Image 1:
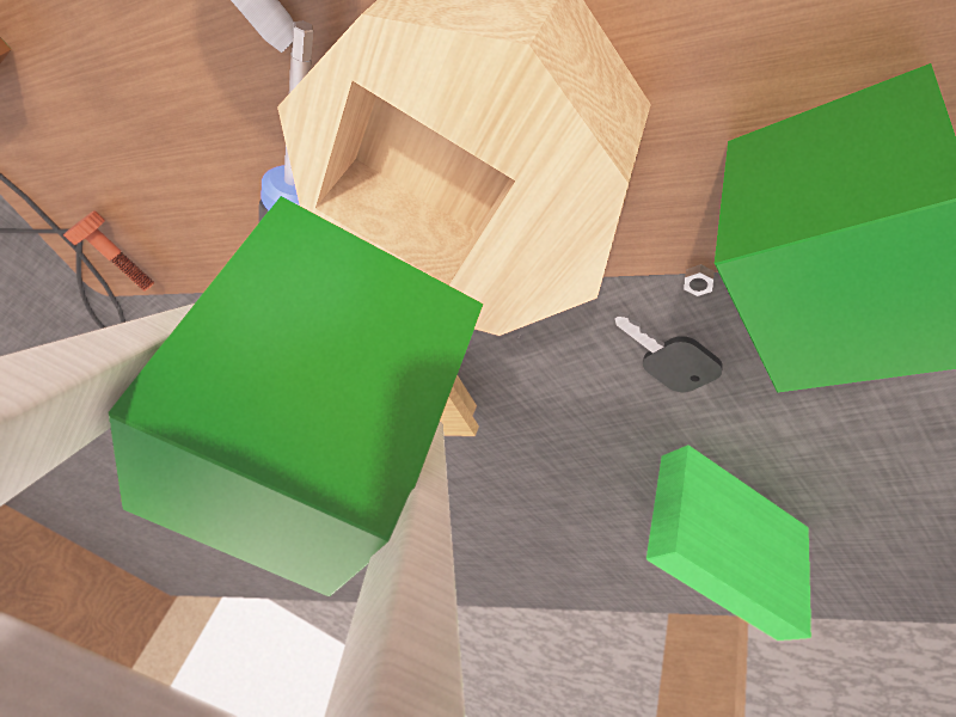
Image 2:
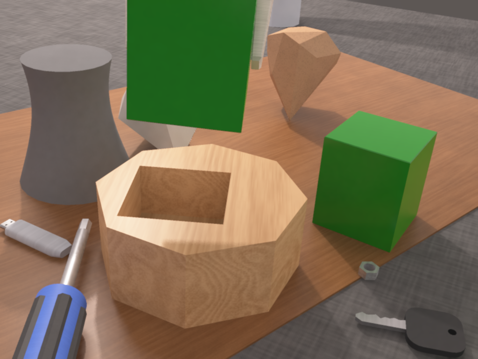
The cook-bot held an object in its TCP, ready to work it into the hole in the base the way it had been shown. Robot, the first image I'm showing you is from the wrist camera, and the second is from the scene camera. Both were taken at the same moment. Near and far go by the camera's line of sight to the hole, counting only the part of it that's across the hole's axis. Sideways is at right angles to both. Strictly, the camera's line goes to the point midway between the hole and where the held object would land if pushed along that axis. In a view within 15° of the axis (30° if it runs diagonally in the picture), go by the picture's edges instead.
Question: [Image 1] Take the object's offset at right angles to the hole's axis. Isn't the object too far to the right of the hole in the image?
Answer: Yes

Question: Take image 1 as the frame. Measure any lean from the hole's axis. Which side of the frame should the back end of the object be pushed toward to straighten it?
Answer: Left
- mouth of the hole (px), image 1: (406, 195)
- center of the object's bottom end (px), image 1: (357, 311)
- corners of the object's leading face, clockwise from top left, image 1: (281, 194), (484, 302), (413, 397), (253, 318)
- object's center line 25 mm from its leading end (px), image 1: (315, 388)
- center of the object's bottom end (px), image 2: (191, 105)
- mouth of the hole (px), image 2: (178, 192)
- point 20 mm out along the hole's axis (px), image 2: (178, 157)
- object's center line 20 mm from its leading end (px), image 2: (194, 64)
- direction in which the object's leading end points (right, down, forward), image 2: [-0.10, 0.87, 0.48]
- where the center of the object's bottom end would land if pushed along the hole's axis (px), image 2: (190, 192)
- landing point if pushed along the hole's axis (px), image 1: (425, 203)
